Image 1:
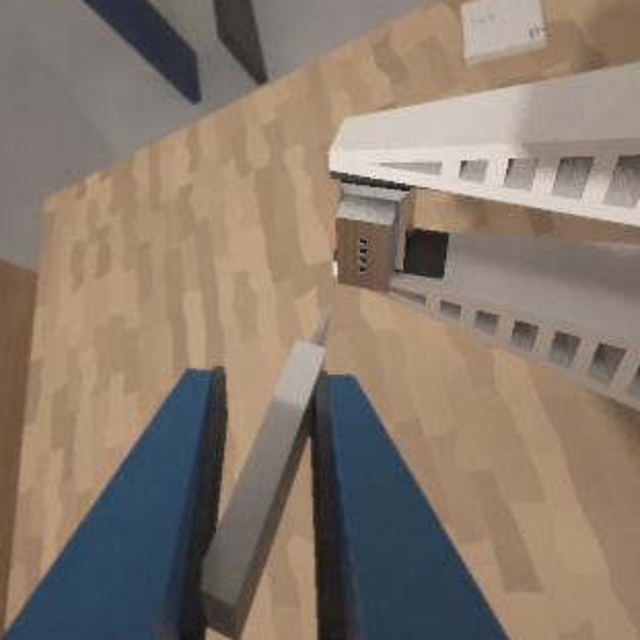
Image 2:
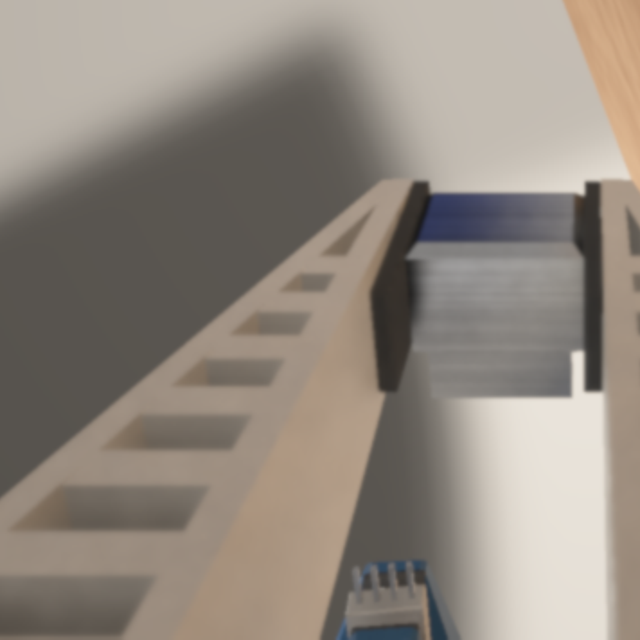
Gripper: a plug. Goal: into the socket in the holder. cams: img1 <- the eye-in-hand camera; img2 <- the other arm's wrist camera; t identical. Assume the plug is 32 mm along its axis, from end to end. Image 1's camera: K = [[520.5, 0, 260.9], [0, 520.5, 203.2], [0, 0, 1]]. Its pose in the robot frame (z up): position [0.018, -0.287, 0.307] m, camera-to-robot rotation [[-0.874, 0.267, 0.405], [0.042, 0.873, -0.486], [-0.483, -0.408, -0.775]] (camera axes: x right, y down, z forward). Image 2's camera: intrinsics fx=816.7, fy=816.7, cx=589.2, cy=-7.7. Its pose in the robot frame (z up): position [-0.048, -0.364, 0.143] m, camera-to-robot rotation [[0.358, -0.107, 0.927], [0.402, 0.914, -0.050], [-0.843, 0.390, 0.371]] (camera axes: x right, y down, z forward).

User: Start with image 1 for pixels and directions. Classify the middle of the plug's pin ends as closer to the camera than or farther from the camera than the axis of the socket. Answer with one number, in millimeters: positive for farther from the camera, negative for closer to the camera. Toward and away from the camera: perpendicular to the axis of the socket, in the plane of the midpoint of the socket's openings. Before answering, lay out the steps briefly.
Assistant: Image 1: tip at (326, 327), socket at (362, 256)
Image 2: tip at (382, 566), socket at (506, 367)
Let g be the gap along the axis, d the offset away from image 1's camera, and s the offset to the right in image 1
s ≈ -1.6 mm
In image 1 it looks 10.1 mm out along the axis: 0.71 g + 0.71 d + 0.01 s = 10.1
In image 2 it looks -19.1 mm across the axis (right is positive): 0.99 d + 0.12 s = -19.1
Solving: g = 33.3 mm, d = -19.1 mm
Final answer: -19.1
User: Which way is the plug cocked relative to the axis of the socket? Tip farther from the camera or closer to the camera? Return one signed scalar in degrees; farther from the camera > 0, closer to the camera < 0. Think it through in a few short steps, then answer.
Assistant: If it were straight, the plug would be seen about 53° from end-on
It's seen about 53° from end-on
Its back end leans 53 - 53 = 0°
Final answer: 0
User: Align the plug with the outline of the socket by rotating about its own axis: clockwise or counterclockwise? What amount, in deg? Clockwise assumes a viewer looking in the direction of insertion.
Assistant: Counterclockwise, 6°
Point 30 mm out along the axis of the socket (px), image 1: (317, 383)
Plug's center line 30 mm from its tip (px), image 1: (228, 589)
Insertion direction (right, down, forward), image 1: [0.37, -0.59, 0.71]
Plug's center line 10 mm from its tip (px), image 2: (387, 614)
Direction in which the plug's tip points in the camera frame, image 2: [0.00, -0.95, -0.32]
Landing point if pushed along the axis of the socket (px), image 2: (361, 385)
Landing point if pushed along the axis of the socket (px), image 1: (380, 180)
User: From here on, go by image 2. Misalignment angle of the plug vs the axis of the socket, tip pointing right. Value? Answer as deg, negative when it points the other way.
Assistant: 0
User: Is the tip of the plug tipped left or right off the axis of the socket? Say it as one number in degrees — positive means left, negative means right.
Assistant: 0
